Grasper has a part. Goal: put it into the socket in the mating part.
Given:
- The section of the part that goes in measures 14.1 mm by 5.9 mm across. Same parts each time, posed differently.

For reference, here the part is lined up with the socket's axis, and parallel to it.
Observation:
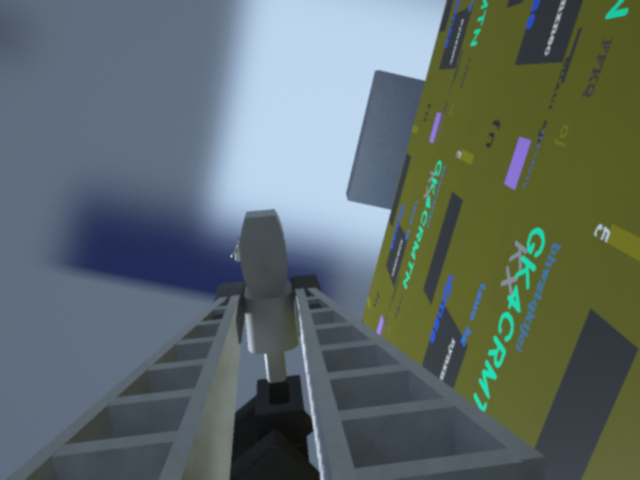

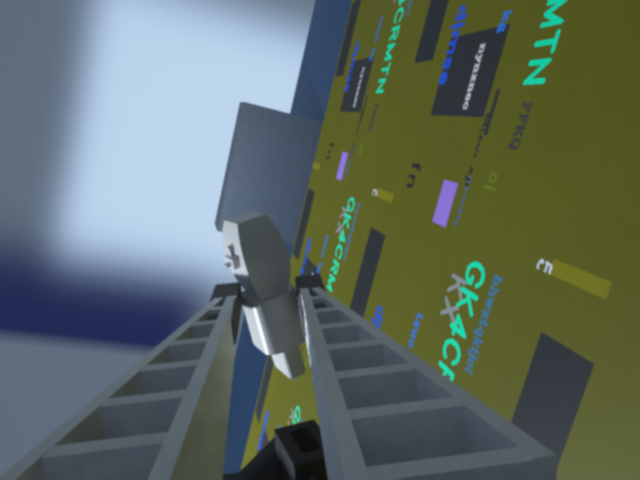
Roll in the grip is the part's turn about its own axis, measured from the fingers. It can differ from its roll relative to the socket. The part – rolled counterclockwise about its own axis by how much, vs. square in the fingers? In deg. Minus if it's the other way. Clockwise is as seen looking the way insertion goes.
22
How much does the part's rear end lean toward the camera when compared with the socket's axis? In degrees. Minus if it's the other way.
4
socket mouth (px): (304, 439)

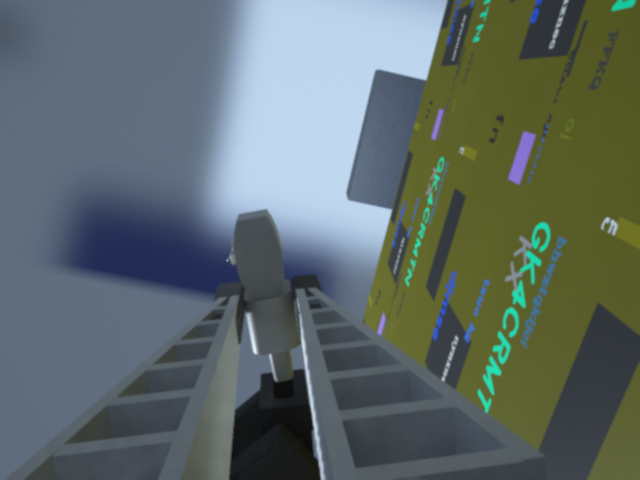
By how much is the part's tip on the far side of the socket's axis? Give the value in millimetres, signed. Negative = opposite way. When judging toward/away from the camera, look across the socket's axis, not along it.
2.1
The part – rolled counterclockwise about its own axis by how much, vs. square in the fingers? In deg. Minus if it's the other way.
0
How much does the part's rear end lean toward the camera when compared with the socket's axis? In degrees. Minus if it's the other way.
0
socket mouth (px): (283, 386)

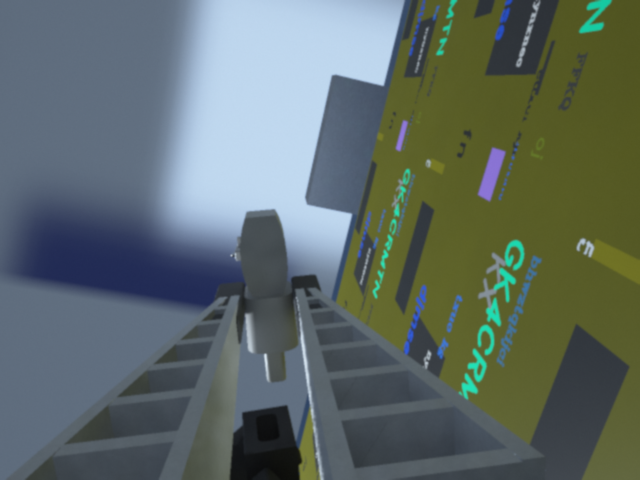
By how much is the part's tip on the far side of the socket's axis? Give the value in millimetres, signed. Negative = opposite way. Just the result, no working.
10.7
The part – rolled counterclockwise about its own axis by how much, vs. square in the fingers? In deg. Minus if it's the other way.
0
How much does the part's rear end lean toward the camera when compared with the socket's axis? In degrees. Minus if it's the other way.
0
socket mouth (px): (267, 427)

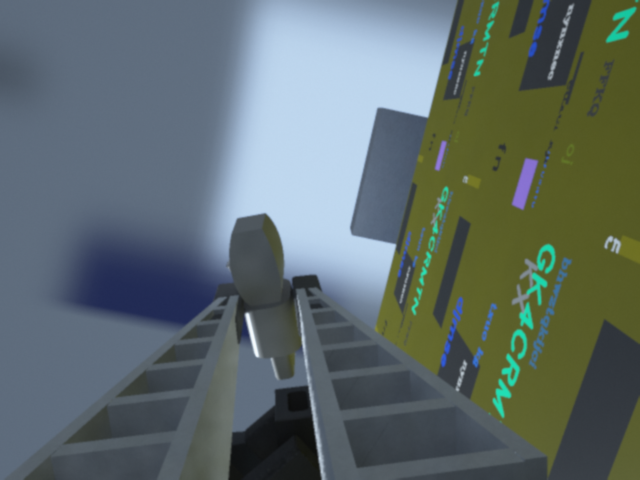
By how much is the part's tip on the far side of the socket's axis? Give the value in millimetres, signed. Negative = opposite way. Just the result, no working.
4.4
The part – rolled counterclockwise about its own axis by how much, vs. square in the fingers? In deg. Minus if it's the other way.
-6
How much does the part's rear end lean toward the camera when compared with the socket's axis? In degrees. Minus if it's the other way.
14
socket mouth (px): (297, 400)

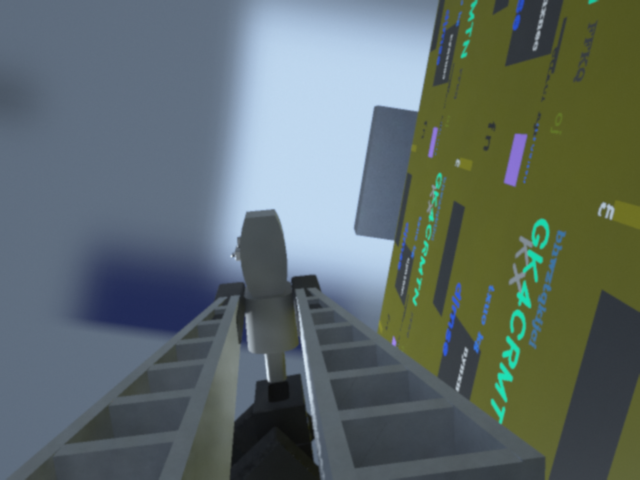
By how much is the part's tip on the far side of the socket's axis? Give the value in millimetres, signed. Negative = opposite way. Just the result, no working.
7.5
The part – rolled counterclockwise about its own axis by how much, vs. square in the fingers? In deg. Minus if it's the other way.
0
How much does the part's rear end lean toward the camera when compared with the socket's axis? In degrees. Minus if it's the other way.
5
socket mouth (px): (278, 391)
